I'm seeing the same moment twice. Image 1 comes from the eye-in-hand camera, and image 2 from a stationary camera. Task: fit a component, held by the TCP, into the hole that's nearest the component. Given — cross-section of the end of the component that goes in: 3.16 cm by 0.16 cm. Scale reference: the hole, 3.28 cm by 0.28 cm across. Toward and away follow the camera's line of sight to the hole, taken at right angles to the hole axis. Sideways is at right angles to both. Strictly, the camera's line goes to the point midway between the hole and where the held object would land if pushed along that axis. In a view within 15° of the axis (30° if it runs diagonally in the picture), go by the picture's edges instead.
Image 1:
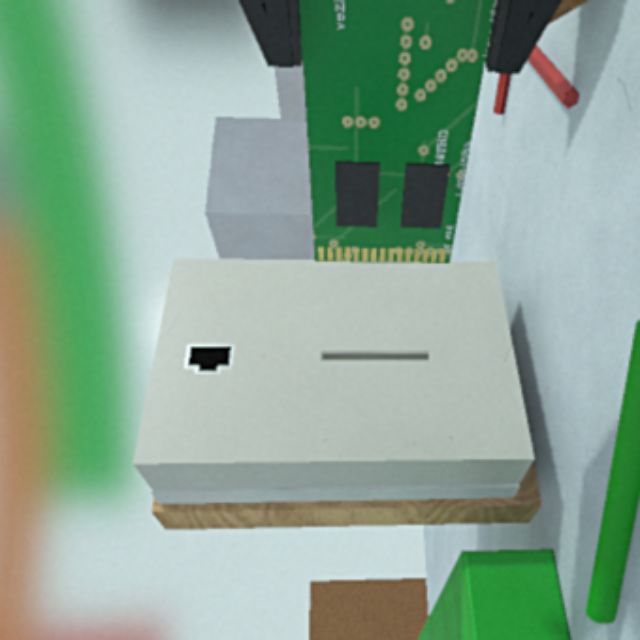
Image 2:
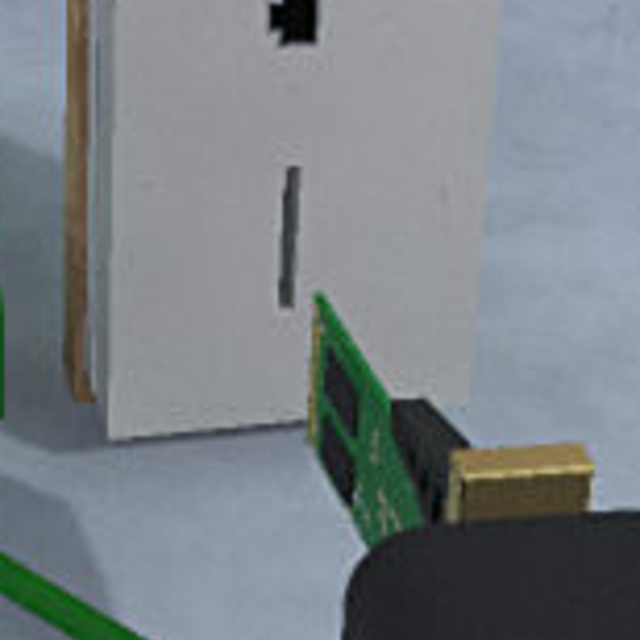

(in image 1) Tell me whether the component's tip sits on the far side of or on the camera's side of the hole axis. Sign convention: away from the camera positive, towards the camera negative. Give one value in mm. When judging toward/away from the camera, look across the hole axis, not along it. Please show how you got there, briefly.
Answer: Image 1: tip at [382, 260], hole at [376, 356]
Image 2: tip at [313, 366], hole at [288, 241]
Let g be the gap along the axis, d the offset away from image 1's camera, and s the offset to the right in image 1
s ≈ 0.2 mm
In image 1 it looks 22.1 mm out along the axis: 0.63 g + 0.78 d = 22.1
In image 2 it looks -5.7 mm across the axis (right is positive): 0.87 d - 0.49 s = -5.7
Solving: g = 43.1 mm, d = -6.4 mm
=> -6.4

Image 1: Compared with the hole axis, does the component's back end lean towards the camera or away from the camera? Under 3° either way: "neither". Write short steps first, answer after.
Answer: If it were straight, the component would be seen about 48° from end-on
It's seen about 53° from end-on
Its back end leans 53 - 48 = 5° away from the camera, so its tip points towards the camera
=> away
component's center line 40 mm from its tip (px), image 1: [393, 69]
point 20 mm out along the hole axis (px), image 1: [378, 310]
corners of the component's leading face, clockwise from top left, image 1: [315, 257], [449, 259], [449, 263], [314, 262]
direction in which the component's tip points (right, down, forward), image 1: [-0.05, 0.56, 0.83]
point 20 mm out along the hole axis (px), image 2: [314, 295]
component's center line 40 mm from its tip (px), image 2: [396, 504]
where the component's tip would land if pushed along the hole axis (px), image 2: [257, 242]
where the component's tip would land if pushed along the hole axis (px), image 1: [375, 373]
